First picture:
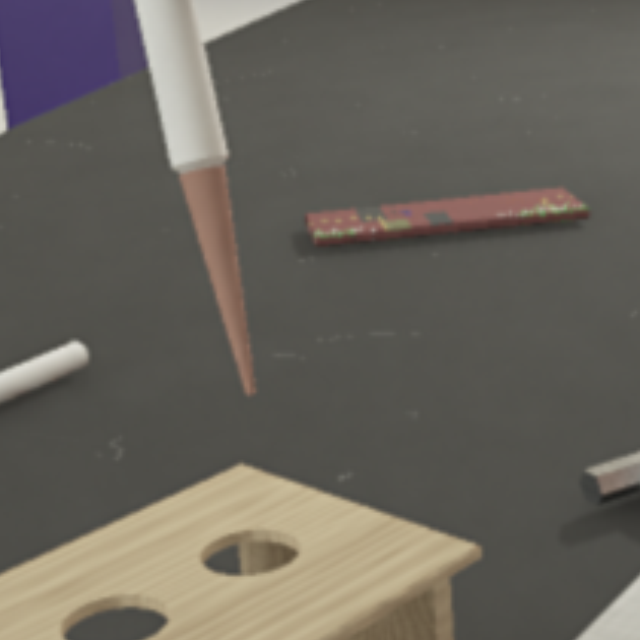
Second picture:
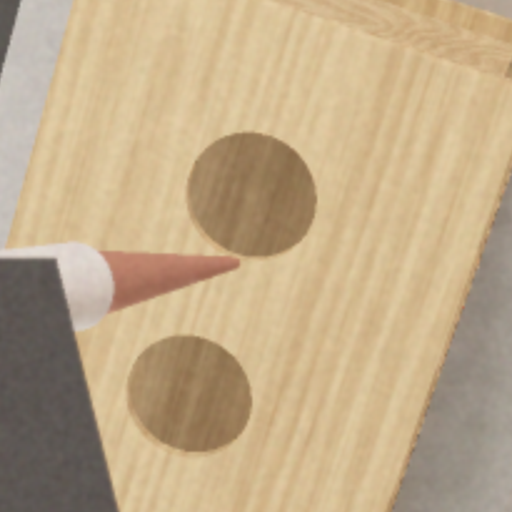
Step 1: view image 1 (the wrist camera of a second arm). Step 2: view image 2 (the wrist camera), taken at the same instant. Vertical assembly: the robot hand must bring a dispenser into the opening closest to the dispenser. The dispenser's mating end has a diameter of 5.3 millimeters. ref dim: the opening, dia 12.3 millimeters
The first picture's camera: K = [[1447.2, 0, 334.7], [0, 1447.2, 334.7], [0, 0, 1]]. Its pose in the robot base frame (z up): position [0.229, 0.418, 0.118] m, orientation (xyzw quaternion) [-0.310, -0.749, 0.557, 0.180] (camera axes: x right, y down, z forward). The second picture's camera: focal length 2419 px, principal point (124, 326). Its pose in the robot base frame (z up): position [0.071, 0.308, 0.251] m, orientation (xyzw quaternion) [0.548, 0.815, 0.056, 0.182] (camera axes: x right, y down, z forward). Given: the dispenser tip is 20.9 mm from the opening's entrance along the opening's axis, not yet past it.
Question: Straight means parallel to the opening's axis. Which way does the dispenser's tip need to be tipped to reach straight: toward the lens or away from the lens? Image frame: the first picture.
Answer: Away from the lens, by 17°.
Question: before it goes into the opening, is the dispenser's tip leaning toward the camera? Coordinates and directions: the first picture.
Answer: yes
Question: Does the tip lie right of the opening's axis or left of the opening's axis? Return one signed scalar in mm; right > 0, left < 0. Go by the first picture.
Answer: 2.0
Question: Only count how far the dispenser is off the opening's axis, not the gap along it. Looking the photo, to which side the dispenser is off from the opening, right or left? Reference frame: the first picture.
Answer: Right
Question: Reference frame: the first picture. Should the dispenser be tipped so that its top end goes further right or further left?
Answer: right
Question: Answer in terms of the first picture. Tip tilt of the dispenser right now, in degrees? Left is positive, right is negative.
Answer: -7°
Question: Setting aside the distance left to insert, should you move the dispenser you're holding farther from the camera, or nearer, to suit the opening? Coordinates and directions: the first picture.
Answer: Farther
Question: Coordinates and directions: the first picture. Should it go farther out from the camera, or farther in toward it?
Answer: Farther out from the camera, 1.7 mm.
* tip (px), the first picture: (251, 393)
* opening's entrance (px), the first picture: (250, 552)
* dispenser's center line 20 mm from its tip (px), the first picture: (213, 224)
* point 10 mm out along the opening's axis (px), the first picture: (242, 476)
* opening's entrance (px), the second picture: (250, 197)
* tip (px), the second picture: (234, 263)
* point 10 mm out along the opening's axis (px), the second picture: (229, 224)
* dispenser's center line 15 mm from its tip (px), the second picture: (151, 275)
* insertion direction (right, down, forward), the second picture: [0.24, -0.29, 0.93]
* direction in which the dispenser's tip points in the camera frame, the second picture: [0.47, -0.09, 0.88]
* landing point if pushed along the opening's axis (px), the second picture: (278, 202)
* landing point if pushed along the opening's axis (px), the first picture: (267, 556)
